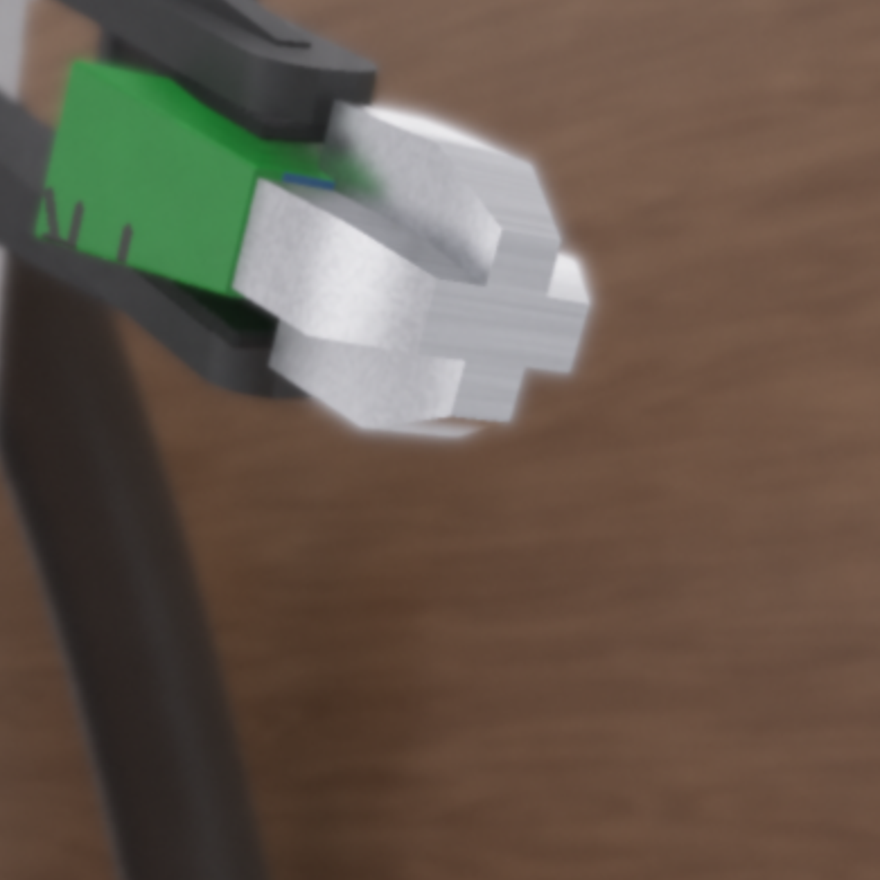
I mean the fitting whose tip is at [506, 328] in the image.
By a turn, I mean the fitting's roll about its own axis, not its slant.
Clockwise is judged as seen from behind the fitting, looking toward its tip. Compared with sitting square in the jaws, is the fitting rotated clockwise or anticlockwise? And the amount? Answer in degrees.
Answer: 7° anticlockwise
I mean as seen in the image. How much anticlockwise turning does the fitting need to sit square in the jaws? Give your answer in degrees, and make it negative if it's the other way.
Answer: 7
